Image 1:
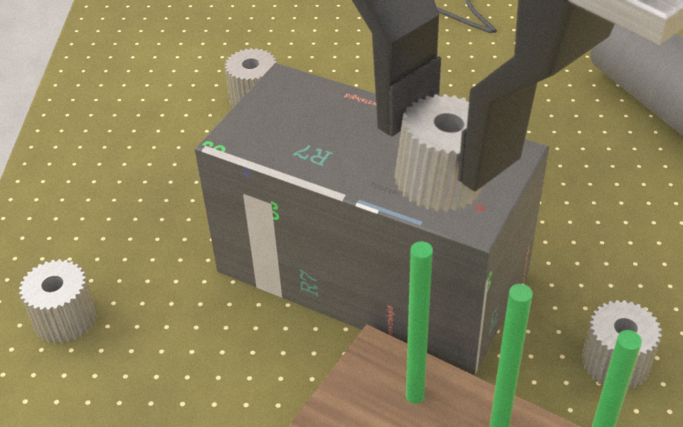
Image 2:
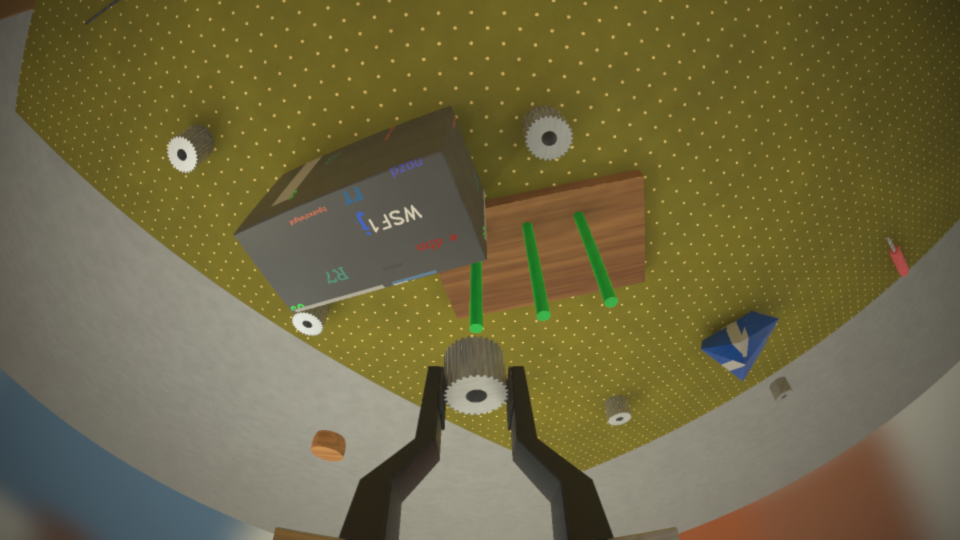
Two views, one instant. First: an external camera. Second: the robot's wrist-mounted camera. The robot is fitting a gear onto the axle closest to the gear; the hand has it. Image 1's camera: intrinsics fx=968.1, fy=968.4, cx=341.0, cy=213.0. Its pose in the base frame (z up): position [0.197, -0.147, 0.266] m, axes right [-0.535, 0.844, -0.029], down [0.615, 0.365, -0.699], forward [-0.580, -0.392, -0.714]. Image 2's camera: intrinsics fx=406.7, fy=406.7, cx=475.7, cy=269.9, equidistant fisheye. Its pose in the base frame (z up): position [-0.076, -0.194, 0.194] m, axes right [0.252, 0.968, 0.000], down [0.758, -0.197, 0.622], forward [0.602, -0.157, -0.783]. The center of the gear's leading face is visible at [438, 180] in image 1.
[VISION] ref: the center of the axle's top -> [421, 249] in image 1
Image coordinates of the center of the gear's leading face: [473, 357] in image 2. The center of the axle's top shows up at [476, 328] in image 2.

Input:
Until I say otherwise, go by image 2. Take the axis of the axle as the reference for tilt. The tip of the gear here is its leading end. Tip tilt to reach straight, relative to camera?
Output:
5° toward the camera.
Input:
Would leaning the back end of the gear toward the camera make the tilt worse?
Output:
Yes
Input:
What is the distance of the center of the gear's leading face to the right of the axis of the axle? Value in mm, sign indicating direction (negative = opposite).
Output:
-1
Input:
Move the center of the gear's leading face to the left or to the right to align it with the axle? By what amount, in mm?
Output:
right, 1 mm
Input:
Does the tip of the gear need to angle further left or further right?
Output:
Further right
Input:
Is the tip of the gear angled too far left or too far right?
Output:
Too far left
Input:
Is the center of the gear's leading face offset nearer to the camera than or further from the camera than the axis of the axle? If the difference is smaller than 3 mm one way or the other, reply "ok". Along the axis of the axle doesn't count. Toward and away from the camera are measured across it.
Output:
nearer
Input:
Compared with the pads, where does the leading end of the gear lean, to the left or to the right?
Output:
left
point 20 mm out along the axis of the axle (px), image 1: [424, 195]
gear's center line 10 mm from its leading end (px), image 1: [443, 150]
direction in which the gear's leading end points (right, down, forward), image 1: [-0.07, 0.71, 0.70]
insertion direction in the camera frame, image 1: [0.03, 0.70, 0.71]
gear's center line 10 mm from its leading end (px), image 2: [475, 377]
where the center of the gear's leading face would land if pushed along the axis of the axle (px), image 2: [474, 318]
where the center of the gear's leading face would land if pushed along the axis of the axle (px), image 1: [435, 236]
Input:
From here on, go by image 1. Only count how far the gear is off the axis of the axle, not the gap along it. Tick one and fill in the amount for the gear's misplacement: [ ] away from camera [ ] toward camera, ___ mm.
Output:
Away from camera, 5 mm
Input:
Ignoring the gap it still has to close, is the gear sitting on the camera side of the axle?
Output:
No
